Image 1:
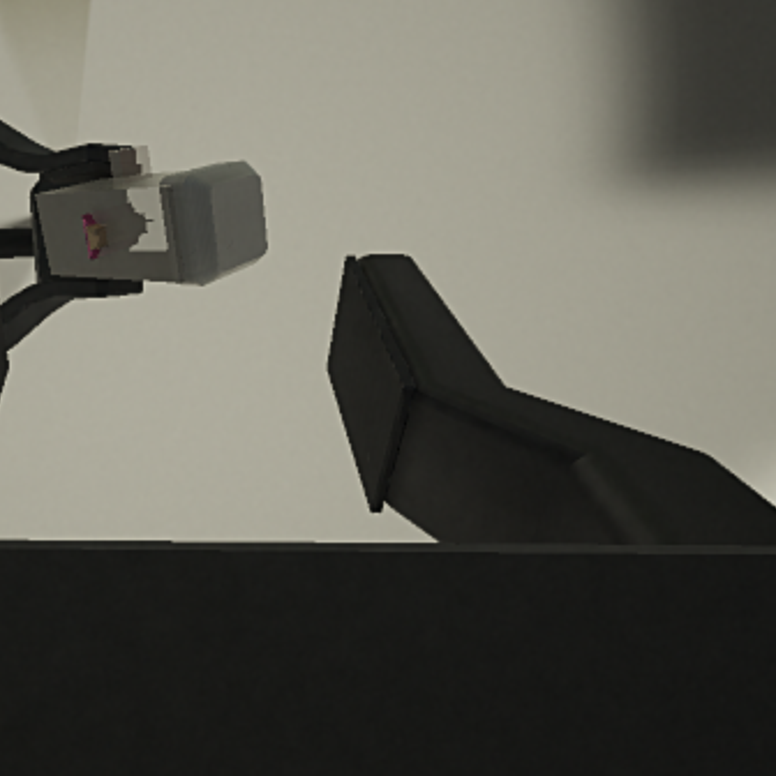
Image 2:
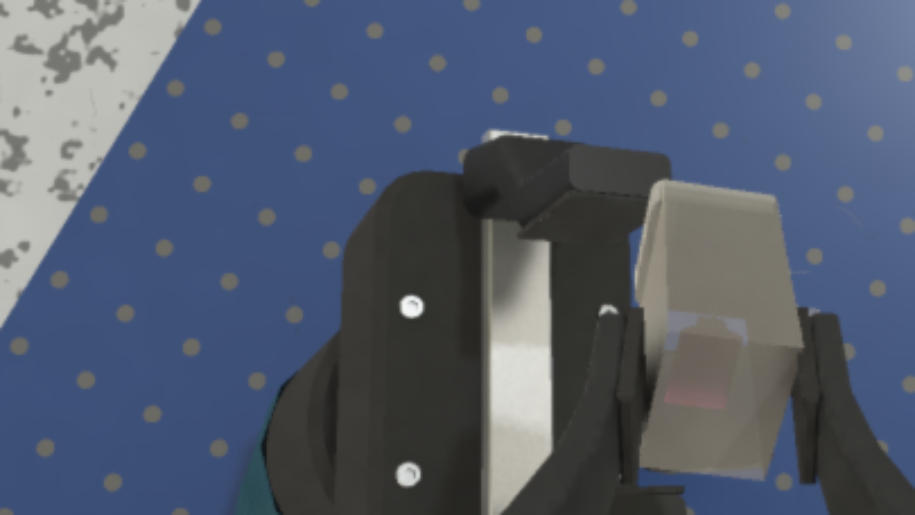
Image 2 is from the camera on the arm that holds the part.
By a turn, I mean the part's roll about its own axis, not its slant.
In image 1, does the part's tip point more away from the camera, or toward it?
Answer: toward
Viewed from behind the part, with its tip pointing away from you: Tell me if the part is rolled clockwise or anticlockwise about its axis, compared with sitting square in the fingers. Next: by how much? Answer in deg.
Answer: 11 degrees clockwise
